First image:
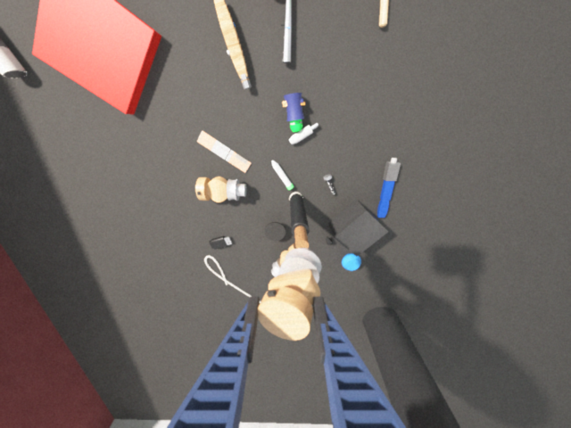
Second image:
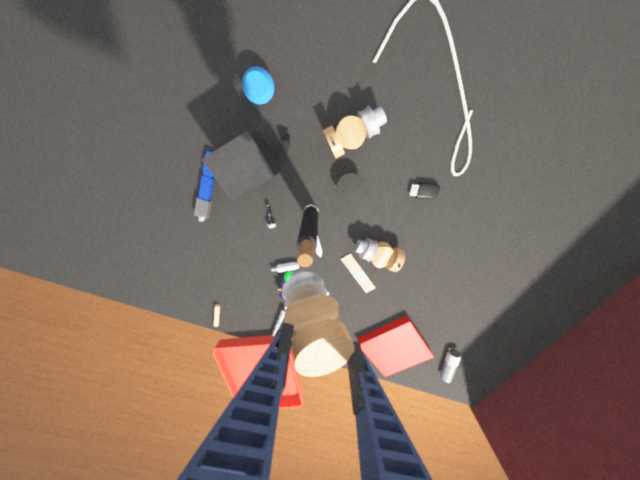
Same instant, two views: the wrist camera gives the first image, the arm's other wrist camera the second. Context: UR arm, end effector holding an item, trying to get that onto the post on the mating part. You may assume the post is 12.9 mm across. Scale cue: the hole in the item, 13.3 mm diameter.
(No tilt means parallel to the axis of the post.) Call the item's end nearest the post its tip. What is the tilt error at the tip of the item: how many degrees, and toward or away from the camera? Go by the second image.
3.1° toward the camera
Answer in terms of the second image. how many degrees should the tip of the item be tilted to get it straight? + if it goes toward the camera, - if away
-3.1°
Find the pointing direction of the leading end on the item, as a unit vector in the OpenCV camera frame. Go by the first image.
[0.30, -0.42, 0.86]
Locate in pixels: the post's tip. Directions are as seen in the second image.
(305, 260)
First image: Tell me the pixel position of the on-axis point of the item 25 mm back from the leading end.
(298, 275)
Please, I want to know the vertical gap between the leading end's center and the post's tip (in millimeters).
22
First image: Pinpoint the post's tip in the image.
(302, 245)
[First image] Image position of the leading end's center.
(305, 256)
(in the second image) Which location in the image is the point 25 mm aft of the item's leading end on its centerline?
(307, 302)
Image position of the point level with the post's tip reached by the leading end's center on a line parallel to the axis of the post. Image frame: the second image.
(302, 264)
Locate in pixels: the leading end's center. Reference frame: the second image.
(300, 279)
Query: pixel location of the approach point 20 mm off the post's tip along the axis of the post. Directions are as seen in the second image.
(303, 274)
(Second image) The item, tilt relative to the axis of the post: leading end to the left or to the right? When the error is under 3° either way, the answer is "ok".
Left
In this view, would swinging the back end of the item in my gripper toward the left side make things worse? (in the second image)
No
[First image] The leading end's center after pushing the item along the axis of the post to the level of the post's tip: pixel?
(303, 242)
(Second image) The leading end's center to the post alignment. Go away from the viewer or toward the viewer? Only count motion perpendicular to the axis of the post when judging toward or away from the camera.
Toward
